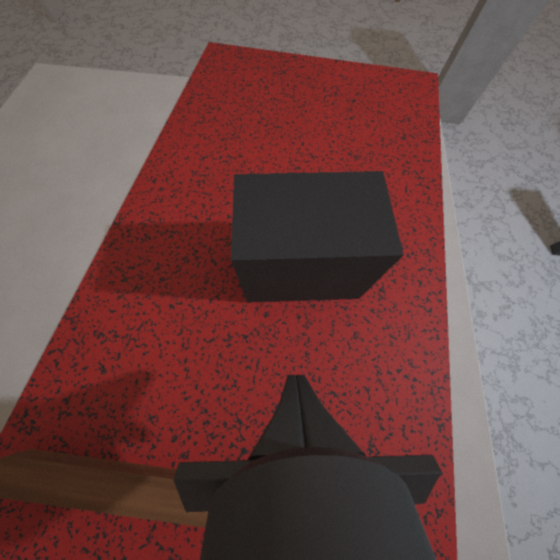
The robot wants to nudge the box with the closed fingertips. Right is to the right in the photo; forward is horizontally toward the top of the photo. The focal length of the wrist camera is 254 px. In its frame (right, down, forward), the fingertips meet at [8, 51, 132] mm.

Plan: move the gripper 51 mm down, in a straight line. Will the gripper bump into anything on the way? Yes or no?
No
